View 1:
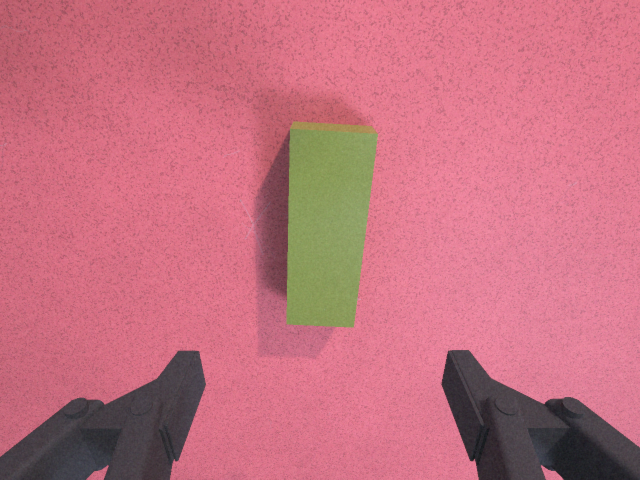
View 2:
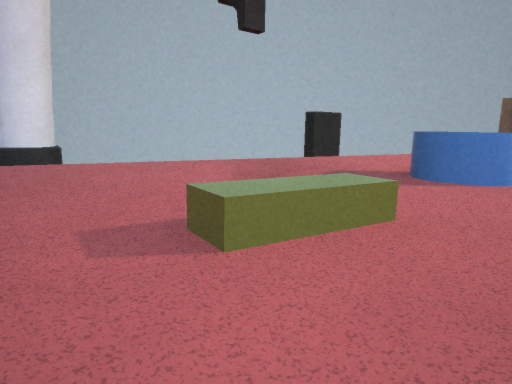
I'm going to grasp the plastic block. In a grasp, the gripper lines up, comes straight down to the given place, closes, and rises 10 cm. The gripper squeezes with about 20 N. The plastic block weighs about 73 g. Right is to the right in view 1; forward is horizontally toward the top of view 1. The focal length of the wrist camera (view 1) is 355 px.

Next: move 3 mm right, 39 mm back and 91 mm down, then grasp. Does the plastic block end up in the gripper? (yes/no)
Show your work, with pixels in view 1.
Open fingertips: (266, 295) and (390, 295)
Their height above the table: 8 mm
Way in: clear.
The fingers overlap it by 13 mm from their tips.
Width at the pads: 36 mm
Once gripped, the pads press on it head-on.
Weight: about 73 g
Center of mass: (326, 232), 41 mm horizontally from the middle of where it's gripped
The pads can hold that.
Answer: yes

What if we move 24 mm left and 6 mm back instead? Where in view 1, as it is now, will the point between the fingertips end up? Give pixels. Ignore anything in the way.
(241, 382)

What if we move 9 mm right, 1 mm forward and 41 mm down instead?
(344, 286)
